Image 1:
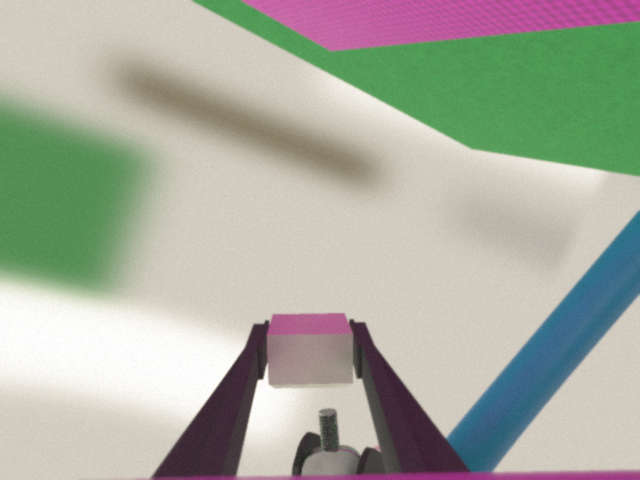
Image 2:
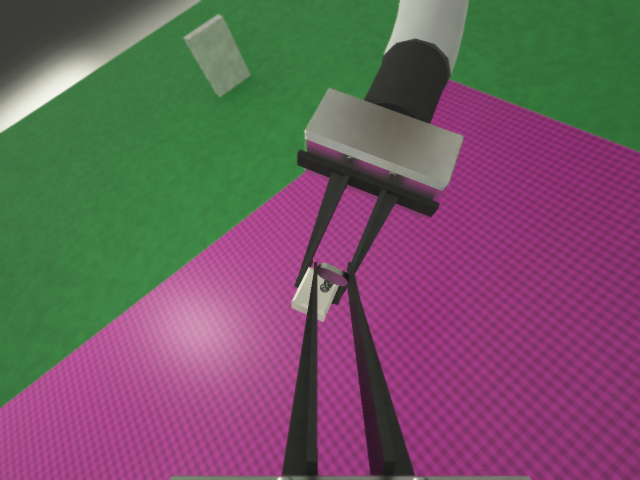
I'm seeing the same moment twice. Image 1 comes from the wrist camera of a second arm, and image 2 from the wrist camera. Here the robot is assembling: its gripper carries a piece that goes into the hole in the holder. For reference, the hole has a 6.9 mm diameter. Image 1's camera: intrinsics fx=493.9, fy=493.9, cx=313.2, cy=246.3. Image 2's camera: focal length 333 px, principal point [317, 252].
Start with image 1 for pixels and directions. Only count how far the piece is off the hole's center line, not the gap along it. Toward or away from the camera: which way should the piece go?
Toward the camera
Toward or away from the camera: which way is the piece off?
Away from the camera
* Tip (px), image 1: [327, 411]
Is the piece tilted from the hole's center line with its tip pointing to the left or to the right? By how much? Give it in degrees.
4.4 degrees left
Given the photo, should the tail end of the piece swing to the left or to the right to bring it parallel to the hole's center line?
Left
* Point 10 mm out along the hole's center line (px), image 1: [324, 410]
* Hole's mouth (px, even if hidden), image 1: [323, 378]
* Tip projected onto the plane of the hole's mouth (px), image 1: [326, 374]
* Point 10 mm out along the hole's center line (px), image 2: [326, 282]
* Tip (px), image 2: [326, 286]
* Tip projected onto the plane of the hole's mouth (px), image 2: [324, 292]
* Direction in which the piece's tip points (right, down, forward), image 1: [-0.09, -1.00, -0.01]
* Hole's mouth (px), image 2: [325, 287]
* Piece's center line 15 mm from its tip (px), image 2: [331, 277]
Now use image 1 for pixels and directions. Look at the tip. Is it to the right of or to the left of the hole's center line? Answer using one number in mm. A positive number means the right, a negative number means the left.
0.9
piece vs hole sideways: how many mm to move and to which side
0.9 mm, left
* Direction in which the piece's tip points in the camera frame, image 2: [-0.18, 0.46, 0.87]
